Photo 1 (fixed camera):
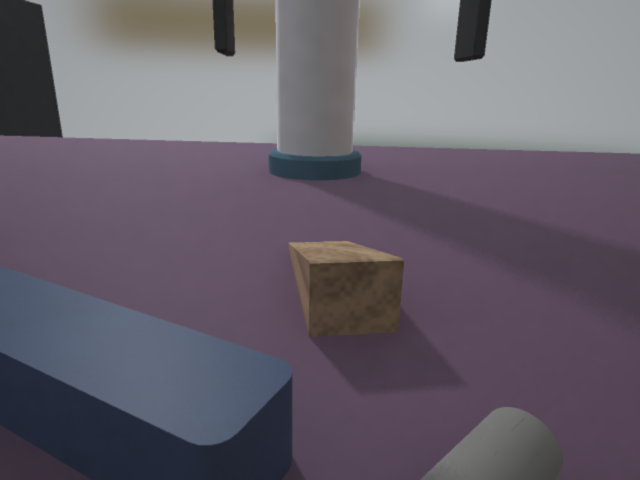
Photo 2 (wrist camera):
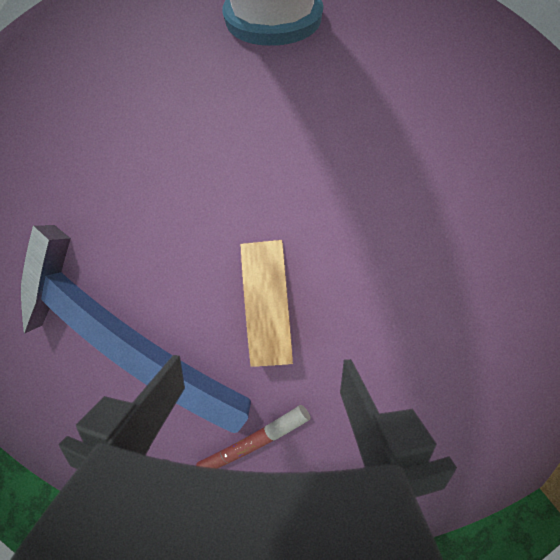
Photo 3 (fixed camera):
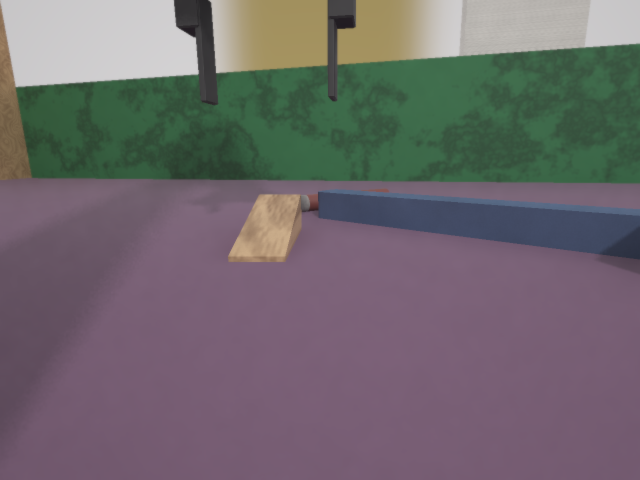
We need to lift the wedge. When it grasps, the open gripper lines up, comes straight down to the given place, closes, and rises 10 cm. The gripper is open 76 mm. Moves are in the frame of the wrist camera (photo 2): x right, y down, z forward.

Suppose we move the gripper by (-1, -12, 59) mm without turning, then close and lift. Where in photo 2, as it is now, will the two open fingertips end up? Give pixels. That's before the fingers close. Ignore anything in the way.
(211, 326) and (321, 328)

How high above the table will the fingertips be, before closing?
27 mm

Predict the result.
The fingers miss it, and close on air.

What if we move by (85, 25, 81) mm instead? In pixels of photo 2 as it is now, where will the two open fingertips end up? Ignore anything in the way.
(327, 367) and (412, 361)

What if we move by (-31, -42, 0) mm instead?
(125, 285) and (275, 287)

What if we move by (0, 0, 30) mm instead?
(200, 355) and (329, 358)

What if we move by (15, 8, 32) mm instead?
(226, 368) and (353, 369)

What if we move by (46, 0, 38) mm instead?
(278, 354) and (396, 350)

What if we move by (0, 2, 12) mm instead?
(191, 367) and (335, 371)

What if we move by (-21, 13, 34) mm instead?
(172, 371) and (292, 378)
